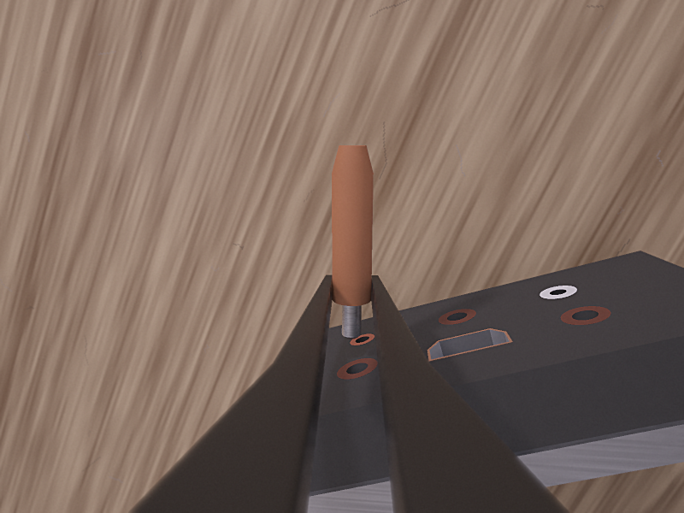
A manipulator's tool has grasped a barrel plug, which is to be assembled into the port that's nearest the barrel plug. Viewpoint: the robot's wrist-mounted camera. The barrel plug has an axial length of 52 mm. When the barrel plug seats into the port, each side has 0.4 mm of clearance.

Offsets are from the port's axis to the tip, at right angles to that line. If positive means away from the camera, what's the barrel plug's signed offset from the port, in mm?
+4 mm
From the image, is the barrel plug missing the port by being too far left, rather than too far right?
No
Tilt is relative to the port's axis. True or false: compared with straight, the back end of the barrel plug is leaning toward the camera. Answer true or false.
true
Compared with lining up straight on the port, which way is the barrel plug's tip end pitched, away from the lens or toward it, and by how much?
Away from the lens, 5°
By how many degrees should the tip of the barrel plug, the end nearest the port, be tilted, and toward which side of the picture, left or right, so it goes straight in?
16° to the right
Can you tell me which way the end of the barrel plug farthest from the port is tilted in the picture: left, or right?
Right
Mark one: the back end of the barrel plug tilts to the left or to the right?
right
